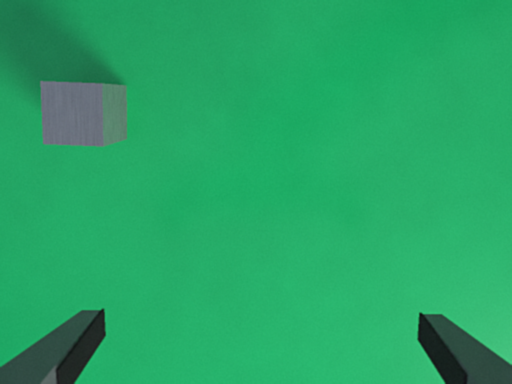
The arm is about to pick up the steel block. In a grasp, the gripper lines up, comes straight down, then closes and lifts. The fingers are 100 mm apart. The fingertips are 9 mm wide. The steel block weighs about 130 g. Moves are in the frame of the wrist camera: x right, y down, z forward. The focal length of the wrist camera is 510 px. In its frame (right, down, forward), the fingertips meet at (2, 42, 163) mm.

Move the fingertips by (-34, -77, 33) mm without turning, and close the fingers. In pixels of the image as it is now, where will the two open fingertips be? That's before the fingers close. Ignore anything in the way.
(42, 99) and (302, 101)

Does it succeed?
Yes.
